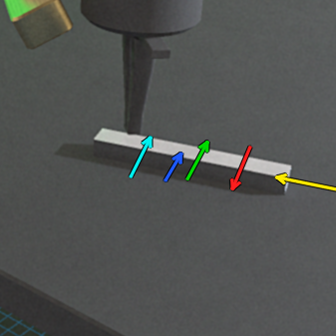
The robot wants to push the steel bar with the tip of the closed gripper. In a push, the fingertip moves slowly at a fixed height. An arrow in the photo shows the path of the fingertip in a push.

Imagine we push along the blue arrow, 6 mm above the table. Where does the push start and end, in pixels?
From (165, 180) to (181, 153)

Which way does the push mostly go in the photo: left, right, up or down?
up

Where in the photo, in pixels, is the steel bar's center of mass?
(190, 160)

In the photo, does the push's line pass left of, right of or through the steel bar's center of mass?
Left of it

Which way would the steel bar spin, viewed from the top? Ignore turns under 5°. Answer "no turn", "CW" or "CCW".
CW
